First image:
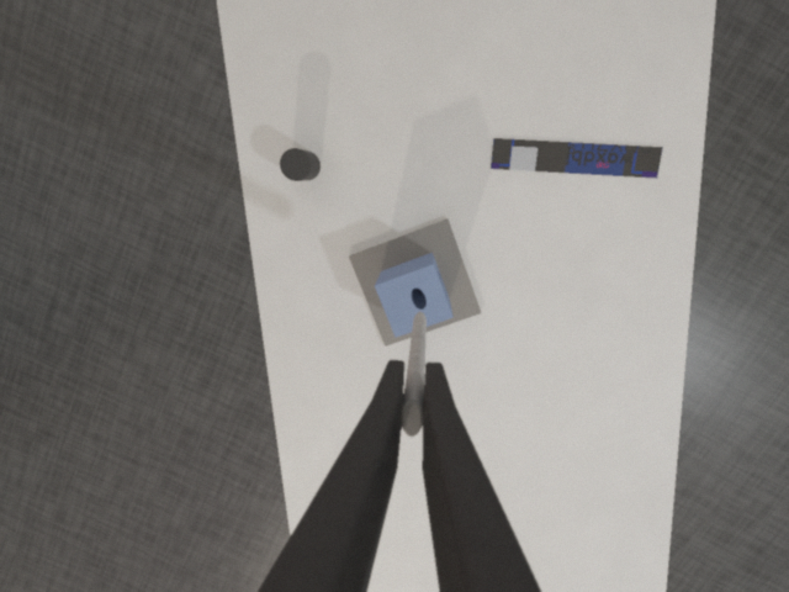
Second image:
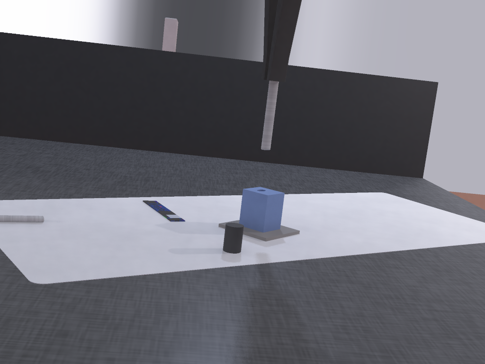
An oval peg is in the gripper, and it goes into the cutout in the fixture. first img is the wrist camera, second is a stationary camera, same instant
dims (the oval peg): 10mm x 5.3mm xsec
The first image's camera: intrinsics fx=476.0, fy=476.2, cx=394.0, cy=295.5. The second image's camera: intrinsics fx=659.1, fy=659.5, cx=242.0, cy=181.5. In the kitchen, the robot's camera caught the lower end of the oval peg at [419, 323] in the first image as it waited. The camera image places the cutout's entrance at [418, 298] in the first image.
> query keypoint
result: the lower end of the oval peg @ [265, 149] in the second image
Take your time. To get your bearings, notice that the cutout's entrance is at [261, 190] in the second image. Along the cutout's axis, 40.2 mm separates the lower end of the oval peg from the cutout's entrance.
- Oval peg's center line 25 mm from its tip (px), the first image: [418, 344]
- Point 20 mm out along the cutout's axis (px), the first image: [418, 309]
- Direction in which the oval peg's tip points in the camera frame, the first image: [0.08, -0.24, 0.97]
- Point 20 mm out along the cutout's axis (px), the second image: [263, 170]
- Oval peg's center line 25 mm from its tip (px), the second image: [268, 124]
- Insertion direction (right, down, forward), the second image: [-0.11, 0.98, 0.17]
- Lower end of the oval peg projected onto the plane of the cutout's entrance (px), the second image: [260, 190]
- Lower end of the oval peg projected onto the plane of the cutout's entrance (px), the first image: [420, 298]
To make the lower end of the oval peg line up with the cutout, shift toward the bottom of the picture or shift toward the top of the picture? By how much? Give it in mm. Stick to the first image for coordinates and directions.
0 mm
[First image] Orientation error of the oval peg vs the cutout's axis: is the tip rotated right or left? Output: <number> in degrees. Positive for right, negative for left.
1
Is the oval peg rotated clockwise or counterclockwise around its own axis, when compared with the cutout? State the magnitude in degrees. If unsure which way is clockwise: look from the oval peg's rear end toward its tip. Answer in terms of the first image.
23 degrees clockwise
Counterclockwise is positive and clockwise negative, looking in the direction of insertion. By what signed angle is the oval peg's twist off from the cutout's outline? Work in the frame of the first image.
-23°
